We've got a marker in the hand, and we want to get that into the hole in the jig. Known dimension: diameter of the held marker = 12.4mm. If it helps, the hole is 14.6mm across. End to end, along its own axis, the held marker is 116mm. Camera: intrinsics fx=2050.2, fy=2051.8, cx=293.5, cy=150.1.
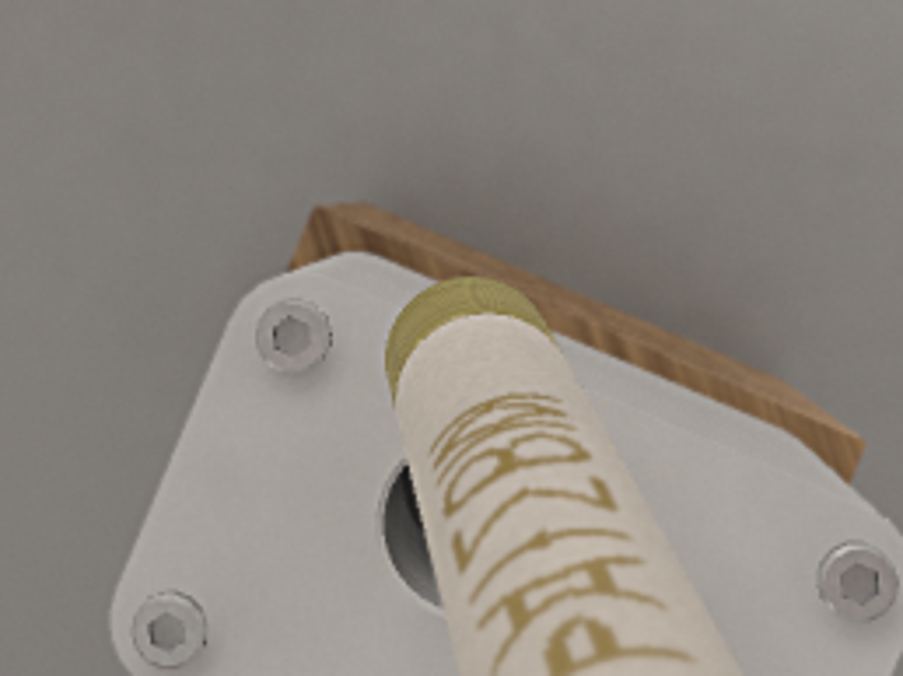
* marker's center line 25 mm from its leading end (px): (511, 465)
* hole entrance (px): (470, 526)
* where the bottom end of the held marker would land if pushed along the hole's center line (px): (472, 338)
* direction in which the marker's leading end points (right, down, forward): [-0.03, -0.18, 0.98]
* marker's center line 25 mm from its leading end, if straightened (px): (456, 386)
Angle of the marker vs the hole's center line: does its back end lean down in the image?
yes
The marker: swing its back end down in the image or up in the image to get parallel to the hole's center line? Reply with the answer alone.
up
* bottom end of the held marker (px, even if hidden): (467, 354)
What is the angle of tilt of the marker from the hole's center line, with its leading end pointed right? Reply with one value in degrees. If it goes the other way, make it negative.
-7.7
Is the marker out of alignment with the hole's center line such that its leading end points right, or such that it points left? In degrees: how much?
7.7° left
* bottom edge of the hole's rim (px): (471, 615)
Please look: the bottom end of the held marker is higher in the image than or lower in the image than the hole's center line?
higher
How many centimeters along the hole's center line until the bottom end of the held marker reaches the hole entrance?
Can't tell exactly when looking along the axis: probably 1.40 to 3.20 cm. A side view would settle it.
